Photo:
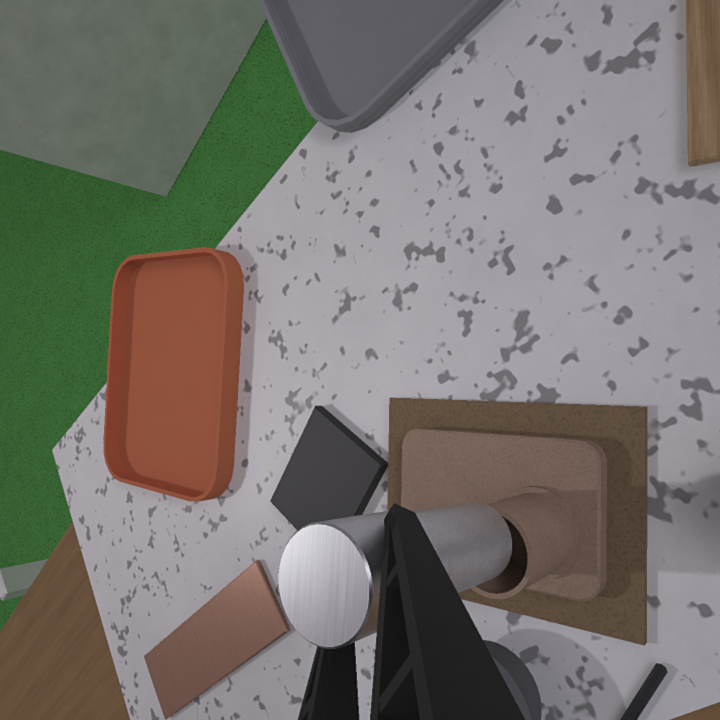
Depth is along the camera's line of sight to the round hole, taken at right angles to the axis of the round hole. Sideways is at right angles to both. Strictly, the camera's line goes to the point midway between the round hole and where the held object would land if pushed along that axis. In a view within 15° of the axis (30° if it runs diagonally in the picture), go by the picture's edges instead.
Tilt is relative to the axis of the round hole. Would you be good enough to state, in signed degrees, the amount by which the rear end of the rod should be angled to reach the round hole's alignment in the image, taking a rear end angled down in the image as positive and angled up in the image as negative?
+2.3°

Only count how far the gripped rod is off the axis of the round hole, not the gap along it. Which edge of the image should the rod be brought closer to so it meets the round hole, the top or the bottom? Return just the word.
bottom

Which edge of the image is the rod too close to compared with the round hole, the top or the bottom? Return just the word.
top

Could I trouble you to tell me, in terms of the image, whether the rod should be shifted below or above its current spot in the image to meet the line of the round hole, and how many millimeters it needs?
Below, 4.5 mm

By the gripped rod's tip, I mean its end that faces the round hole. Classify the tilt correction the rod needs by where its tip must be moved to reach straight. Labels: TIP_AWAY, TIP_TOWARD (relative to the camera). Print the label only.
TIP_TOWARD

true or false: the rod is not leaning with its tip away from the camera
false
